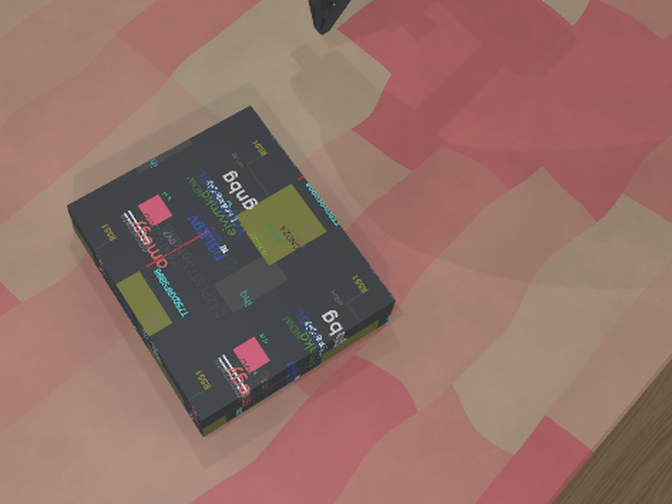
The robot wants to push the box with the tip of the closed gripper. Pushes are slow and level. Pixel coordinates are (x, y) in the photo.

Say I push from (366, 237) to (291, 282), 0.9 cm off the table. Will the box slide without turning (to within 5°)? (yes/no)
no
